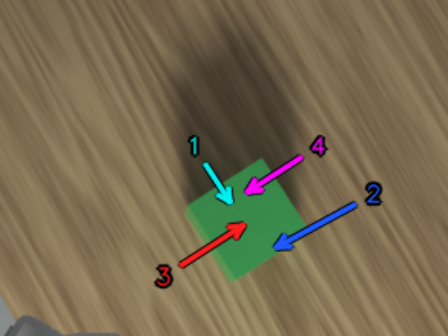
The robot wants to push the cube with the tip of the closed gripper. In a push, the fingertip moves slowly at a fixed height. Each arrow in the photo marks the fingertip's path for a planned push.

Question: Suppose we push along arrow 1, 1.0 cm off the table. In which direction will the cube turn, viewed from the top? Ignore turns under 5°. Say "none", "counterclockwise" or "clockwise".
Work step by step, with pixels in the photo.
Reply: The push goes from [205, 164] to [230, 202].
In the photo, it goes mostly down.
The center of mass is at [245, 222].
The push's line passes through the center of mass.
Pushing down, through the center of mass, slides it with almost no turn.
Answer: none
